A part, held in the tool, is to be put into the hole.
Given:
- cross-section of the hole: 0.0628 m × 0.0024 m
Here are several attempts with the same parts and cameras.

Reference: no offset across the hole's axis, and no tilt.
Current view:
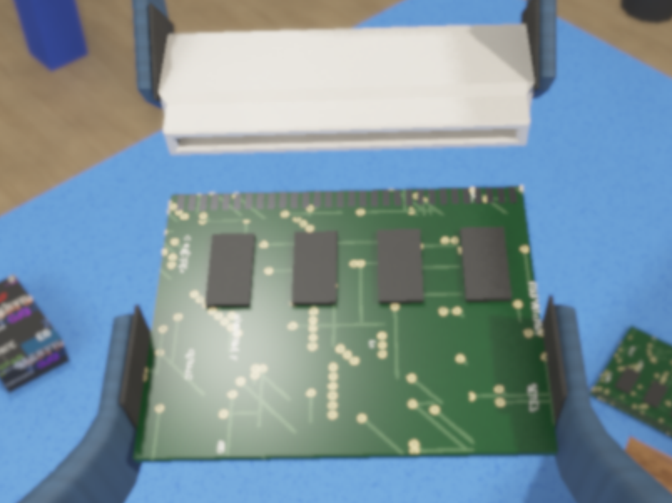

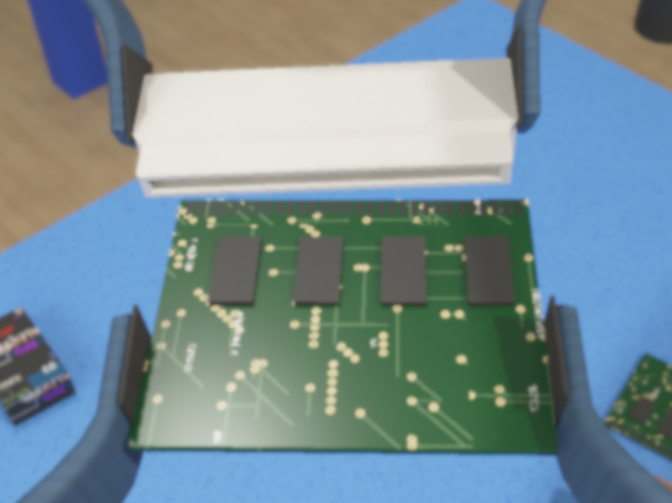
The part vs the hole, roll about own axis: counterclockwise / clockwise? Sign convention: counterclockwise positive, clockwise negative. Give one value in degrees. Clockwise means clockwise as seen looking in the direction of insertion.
-2

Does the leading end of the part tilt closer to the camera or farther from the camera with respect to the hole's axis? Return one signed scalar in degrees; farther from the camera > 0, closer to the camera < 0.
4

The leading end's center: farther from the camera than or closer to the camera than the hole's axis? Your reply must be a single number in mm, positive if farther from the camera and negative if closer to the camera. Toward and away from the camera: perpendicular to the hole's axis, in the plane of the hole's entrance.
2.0
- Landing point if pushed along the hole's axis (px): (353,188)

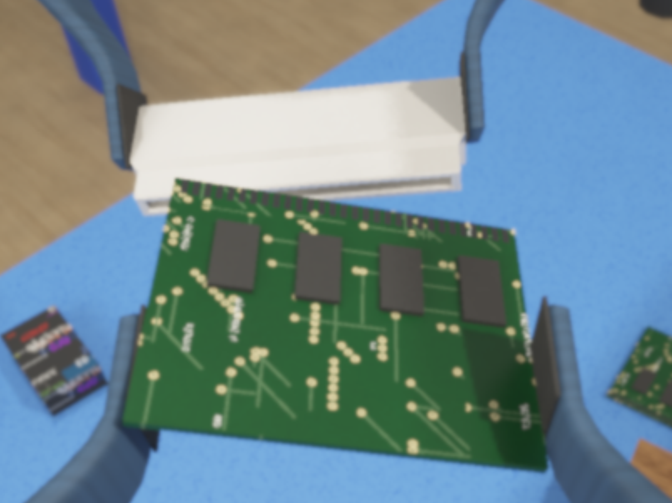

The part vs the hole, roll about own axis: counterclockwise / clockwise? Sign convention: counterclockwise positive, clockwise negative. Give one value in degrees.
-18

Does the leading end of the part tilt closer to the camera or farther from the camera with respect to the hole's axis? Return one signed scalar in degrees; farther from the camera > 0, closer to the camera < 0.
7

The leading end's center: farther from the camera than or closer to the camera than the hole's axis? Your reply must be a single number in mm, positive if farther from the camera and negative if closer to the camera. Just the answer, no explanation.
-15.6
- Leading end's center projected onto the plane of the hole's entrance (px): (348,142)

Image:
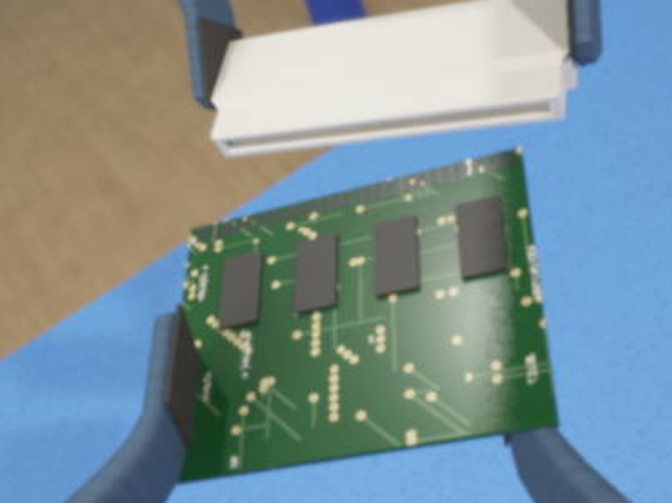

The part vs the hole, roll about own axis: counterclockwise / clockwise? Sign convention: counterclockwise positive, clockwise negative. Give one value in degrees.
1

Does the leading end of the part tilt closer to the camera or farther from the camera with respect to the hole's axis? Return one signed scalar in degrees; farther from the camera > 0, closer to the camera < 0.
5

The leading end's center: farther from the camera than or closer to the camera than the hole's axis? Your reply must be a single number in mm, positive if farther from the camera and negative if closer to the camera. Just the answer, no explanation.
1.3
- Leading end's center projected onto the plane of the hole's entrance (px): (360,131)

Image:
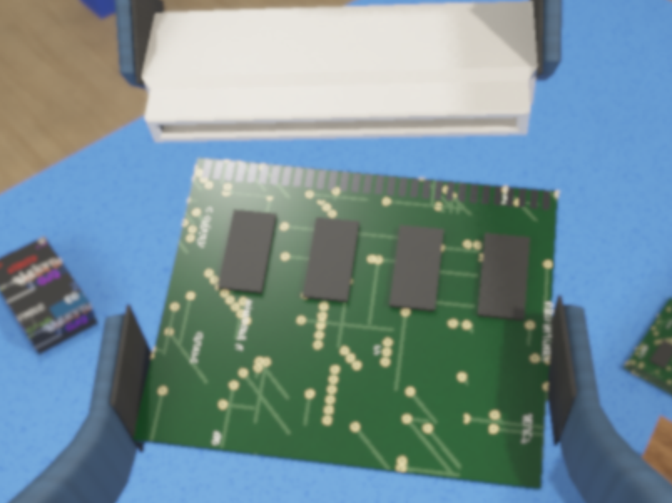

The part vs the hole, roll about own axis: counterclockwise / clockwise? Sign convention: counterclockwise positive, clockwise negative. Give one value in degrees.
-2

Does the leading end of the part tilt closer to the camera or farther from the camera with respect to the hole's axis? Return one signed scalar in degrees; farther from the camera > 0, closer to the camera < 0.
-7

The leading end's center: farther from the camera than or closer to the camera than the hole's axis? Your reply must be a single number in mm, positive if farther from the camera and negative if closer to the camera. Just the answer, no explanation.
1.2
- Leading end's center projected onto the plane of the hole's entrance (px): (377,135)

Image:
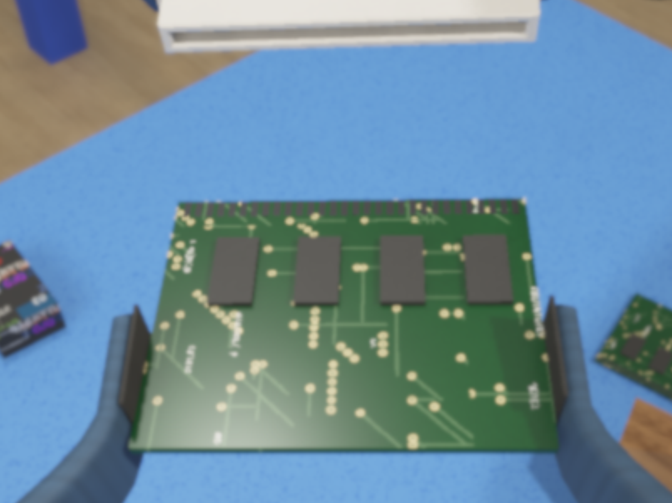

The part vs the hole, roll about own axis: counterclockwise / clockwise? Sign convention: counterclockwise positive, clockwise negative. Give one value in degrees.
0

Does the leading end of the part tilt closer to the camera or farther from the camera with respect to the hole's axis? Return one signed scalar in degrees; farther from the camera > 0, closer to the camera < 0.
5

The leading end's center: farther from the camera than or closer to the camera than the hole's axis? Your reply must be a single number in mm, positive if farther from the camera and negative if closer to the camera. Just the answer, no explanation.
17.3
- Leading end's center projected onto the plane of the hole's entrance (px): (351,107)
